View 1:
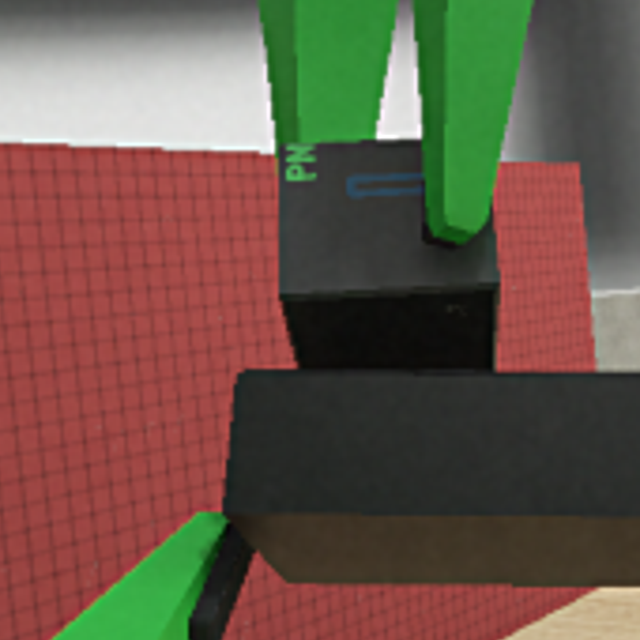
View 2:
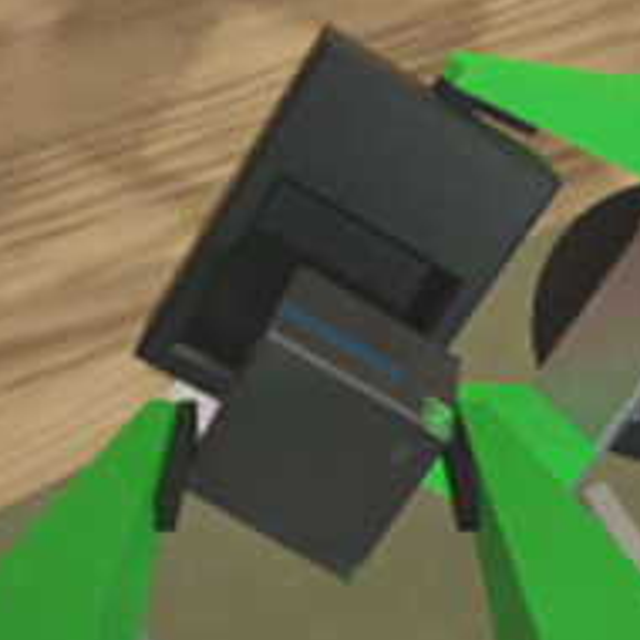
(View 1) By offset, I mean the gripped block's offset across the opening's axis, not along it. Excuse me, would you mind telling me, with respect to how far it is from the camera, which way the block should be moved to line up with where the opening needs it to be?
Farther from the camera
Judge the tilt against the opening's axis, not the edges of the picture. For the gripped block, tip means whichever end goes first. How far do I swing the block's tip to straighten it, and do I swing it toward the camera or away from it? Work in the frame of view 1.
8°, away from the camera
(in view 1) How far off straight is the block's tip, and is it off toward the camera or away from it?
8°, toward the camera
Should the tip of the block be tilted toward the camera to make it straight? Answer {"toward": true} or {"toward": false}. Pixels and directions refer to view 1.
{"toward": false}
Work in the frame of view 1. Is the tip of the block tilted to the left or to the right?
The tip is tilted to the right.
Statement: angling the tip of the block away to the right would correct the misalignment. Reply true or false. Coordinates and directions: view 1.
false
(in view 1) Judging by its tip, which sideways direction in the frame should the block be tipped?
Left
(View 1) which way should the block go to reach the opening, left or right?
right
